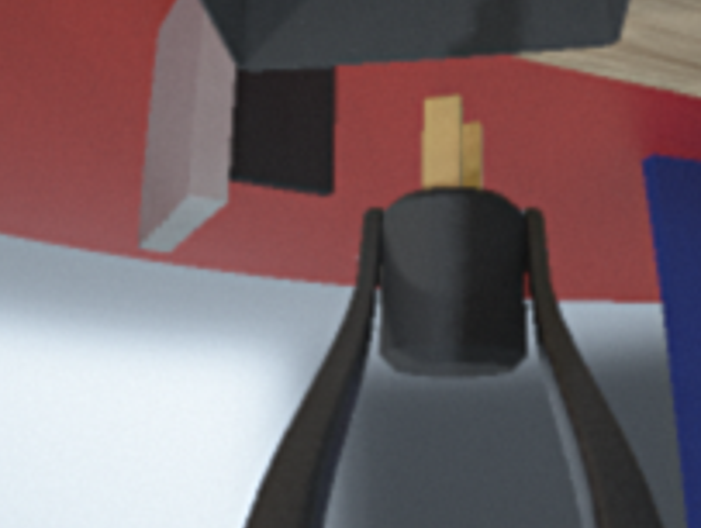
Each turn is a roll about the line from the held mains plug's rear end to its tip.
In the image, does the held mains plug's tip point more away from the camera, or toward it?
away
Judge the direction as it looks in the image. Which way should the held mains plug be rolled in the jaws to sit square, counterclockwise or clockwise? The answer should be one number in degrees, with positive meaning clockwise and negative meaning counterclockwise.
+17.0
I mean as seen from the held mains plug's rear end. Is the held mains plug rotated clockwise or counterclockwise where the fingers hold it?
counterclockwise
